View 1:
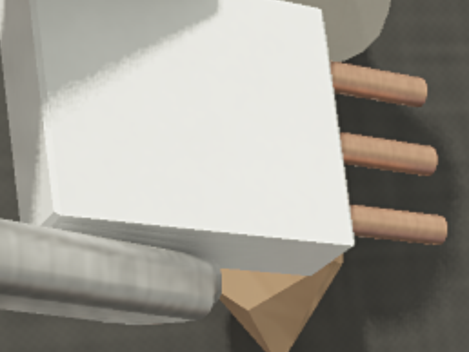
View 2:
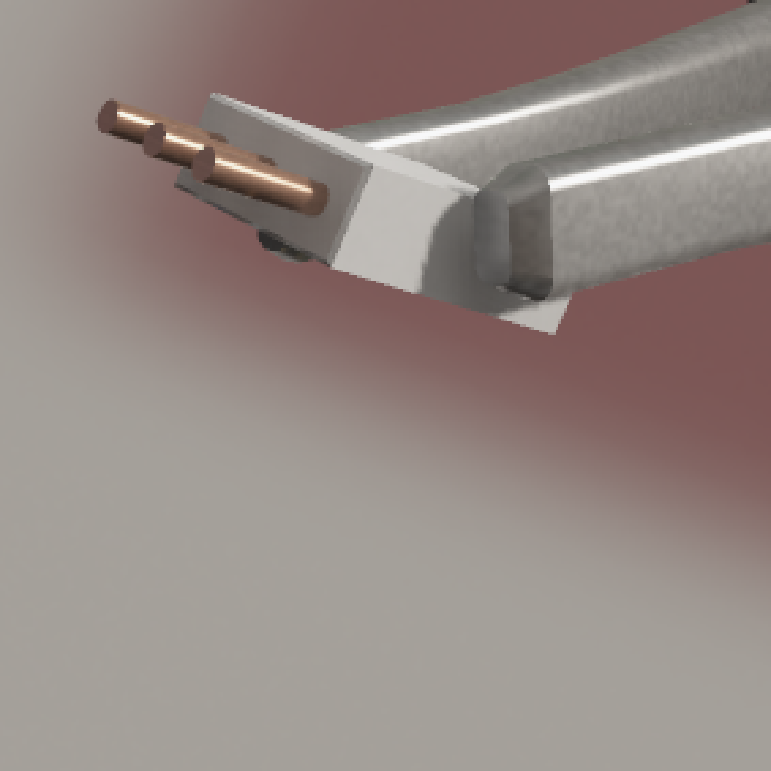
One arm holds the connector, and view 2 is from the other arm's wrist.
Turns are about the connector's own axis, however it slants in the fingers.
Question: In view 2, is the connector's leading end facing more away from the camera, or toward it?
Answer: Toward

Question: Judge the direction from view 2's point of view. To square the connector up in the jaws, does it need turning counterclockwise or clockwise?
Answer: Counterclockwise

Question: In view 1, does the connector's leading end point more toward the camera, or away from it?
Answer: Away

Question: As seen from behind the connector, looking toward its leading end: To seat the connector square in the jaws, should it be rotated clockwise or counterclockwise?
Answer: Clockwise

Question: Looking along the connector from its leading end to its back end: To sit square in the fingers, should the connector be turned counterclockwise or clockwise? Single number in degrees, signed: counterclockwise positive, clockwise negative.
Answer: 12

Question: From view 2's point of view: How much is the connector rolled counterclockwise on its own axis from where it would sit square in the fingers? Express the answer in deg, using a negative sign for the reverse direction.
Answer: -12
